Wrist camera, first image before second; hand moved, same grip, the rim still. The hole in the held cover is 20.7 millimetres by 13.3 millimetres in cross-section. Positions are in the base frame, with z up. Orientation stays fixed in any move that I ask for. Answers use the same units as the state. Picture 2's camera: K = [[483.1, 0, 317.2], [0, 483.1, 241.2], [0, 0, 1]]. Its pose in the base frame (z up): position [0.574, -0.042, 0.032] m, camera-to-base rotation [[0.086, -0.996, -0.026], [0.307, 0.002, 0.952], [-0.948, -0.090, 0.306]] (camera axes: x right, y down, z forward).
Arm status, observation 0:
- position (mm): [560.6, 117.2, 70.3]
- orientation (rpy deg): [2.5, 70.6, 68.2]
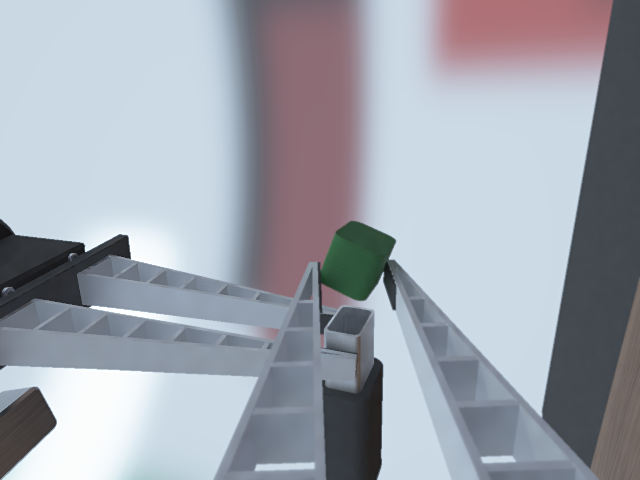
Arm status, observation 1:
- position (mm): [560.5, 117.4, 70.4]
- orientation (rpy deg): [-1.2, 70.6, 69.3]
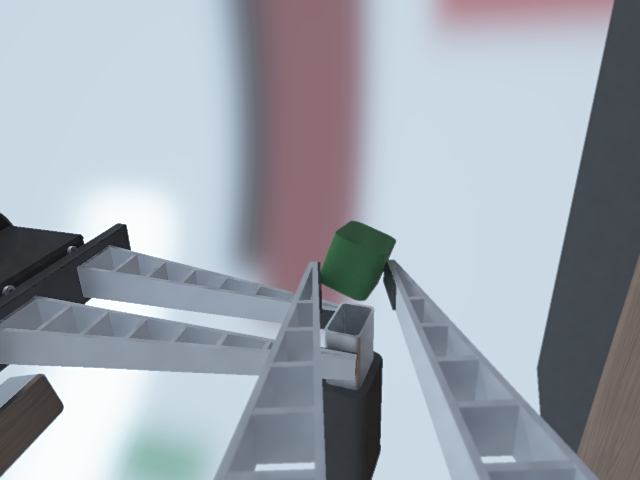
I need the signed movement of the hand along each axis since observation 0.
[-0.1, 0.2, 0.1]

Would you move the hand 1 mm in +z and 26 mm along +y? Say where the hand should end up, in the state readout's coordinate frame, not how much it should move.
[560.5, 143.4, 71.4]
